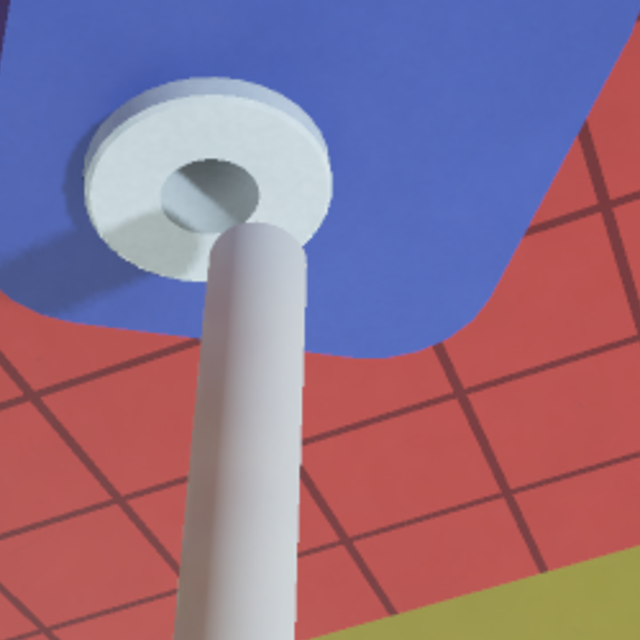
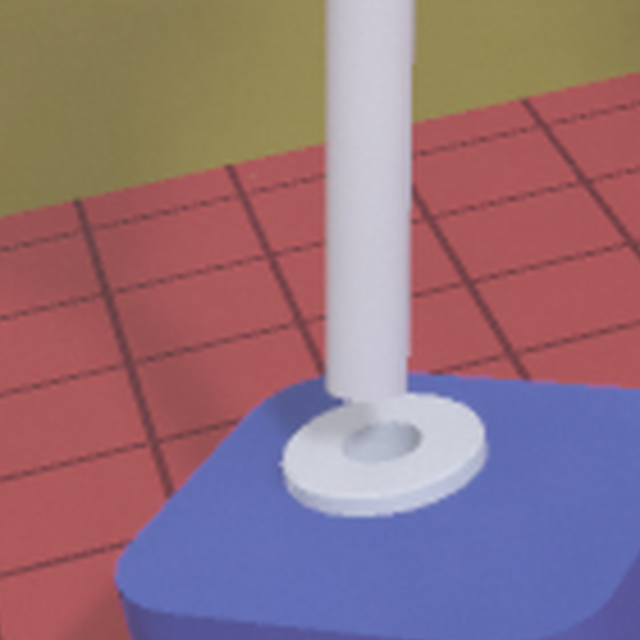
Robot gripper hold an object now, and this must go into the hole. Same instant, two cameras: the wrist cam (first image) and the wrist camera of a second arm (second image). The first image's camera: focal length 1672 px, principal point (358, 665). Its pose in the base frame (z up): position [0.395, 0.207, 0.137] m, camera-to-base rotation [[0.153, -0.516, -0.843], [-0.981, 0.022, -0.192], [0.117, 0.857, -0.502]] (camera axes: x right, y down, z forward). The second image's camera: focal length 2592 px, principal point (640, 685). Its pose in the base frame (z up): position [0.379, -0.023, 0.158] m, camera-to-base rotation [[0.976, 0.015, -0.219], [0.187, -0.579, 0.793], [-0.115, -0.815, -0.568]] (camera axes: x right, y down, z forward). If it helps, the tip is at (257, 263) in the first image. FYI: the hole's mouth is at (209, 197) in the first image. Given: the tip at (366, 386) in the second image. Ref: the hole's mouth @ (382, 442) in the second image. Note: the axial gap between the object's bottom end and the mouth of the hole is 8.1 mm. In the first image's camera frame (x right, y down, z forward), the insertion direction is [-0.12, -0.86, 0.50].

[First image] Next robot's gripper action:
Swing the object's back end 6 degrees right and 10 degrees away from the camera, pivoting on its tip. Shift the object 3 mm left. Then push it straight in.
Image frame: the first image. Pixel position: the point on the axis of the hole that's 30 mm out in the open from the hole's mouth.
(239, 488)
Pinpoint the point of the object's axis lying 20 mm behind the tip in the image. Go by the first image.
(247, 431)
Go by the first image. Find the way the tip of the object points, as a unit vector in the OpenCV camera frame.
[0.00, -0.77, 0.64]
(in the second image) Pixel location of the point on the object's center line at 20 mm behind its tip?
(368, 187)
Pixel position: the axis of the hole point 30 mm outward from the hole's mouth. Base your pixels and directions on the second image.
(327, 163)
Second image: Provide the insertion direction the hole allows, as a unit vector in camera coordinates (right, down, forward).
[0.12, 0.81, 0.57]
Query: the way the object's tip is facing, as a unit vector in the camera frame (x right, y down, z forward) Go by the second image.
[-0.06, 0.88, 0.48]
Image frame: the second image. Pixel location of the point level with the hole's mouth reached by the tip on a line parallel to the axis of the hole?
(381, 458)
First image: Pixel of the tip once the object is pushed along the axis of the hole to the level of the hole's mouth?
(249, 191)
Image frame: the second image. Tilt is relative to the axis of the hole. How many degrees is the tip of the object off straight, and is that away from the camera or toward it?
5°, toward the camera
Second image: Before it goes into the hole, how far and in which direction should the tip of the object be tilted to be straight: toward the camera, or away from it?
5° away from the camera
